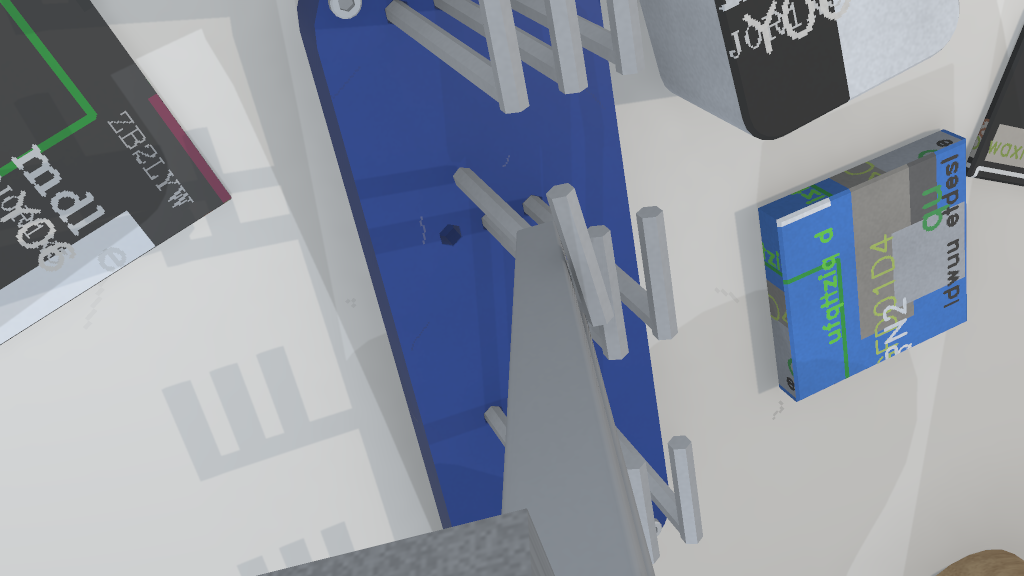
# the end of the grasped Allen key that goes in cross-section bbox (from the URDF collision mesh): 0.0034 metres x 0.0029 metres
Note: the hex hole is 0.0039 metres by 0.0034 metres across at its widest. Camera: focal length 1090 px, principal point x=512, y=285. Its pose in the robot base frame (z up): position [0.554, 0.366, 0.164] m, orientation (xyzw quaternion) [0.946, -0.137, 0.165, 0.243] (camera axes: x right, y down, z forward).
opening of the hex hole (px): x=450, y=235
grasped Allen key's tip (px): x=462, y=176
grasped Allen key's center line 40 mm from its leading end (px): x=570, y=281
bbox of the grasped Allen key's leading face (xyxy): [452, 167, 471, 185]
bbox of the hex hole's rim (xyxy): [440, 224, 461, 245]
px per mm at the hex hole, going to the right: 5.9
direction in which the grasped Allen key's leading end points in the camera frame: [-0.38, -0.41, 0.83]
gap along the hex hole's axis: 1.6 mm
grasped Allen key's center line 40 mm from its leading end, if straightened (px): x=570, y=281
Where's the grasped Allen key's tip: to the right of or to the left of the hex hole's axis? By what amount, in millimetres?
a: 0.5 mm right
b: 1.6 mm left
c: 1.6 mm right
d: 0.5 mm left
c
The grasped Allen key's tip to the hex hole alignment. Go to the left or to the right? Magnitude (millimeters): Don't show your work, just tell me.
left, 1.6 mm
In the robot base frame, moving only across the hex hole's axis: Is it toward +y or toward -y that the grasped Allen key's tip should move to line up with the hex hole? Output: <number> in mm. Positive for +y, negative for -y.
-10.0
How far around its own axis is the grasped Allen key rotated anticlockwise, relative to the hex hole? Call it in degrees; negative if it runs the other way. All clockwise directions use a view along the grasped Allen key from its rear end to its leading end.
7
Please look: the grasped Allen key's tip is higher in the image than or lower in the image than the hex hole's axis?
higher
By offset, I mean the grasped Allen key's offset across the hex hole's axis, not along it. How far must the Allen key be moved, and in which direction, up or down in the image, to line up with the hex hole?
10.5 mm down
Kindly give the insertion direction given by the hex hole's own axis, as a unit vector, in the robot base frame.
[0.00, 0.00, -1.00]
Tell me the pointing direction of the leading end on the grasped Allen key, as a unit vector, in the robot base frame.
[0.00, 0.00, -1.00]
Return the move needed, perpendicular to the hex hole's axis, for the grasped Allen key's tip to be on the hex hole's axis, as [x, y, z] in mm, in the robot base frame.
[-3.6, -10.0, 0.0]
